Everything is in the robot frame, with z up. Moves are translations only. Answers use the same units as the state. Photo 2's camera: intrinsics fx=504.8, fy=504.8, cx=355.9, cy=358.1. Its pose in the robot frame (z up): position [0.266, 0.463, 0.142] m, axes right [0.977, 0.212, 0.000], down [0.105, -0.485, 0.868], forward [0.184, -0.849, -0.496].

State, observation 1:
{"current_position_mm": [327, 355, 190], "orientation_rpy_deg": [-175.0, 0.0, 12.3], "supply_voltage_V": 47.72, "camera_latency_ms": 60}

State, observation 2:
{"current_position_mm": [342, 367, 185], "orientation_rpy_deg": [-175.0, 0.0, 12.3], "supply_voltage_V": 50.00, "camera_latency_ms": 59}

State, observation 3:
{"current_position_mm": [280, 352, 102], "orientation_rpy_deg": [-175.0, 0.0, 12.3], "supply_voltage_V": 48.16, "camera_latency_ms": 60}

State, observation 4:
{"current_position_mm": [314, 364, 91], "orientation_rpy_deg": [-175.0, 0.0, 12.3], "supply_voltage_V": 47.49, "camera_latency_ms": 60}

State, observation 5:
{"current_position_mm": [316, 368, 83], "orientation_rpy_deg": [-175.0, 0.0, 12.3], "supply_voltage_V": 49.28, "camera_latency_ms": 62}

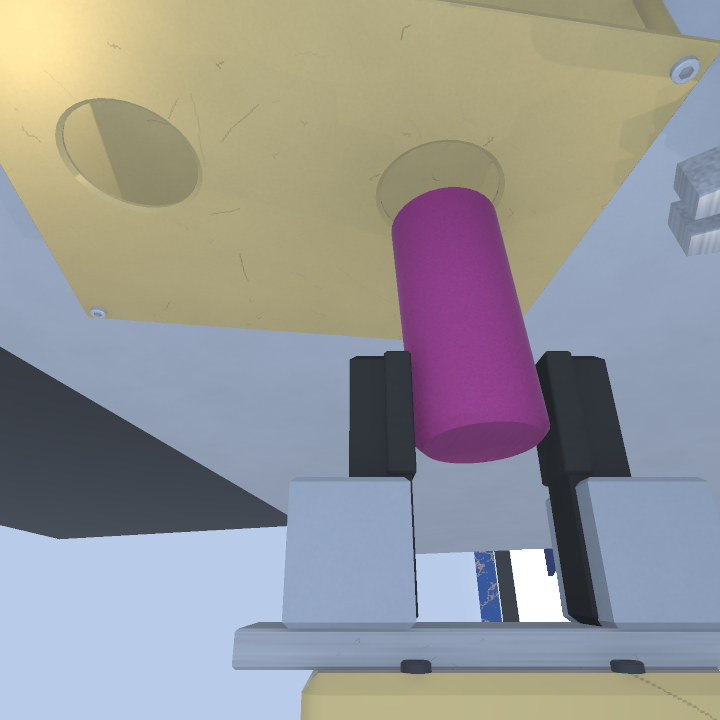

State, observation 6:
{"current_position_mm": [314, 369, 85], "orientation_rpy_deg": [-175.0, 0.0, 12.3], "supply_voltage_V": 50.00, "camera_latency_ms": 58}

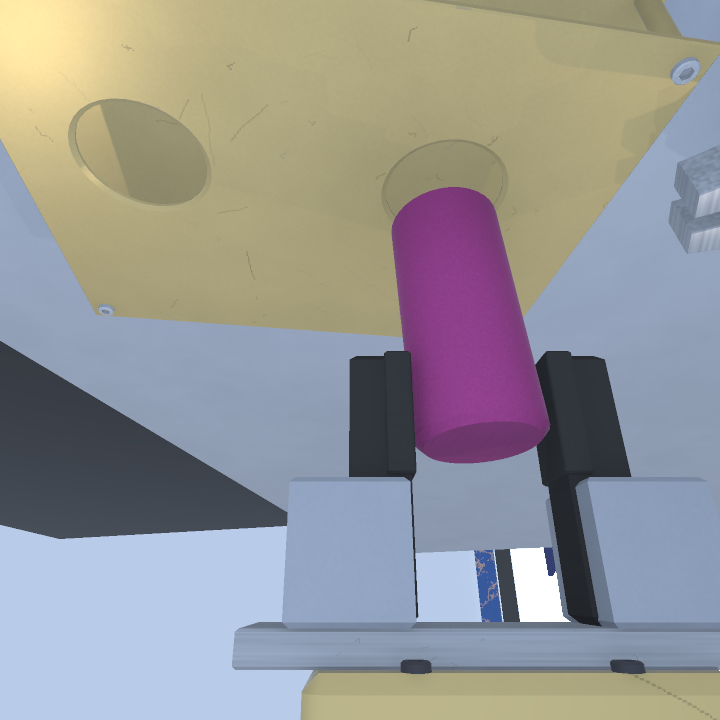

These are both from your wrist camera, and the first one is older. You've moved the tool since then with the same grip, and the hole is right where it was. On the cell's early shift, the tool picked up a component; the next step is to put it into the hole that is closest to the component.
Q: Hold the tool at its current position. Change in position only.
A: [0, 0, 0]

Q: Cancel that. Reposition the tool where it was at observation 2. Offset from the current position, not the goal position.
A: [28, -2, 100]
